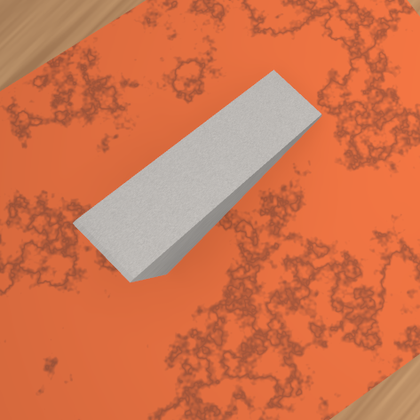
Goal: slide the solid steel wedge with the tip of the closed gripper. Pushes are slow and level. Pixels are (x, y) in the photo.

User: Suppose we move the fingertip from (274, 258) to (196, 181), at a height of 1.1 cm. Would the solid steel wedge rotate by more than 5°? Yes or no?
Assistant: Yes
